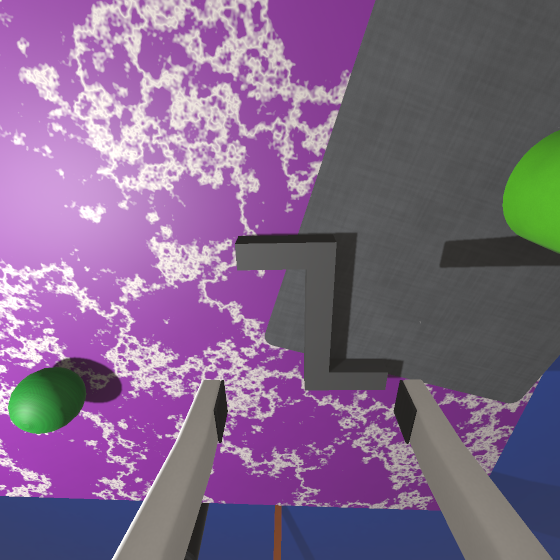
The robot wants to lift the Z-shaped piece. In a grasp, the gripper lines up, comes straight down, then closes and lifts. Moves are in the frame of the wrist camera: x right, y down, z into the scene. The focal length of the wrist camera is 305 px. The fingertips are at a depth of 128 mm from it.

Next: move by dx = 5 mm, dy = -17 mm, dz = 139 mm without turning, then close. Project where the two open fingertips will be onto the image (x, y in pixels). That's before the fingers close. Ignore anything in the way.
[260, 316] and [341, 316]

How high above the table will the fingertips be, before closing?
12 mm

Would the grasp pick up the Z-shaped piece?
Yes
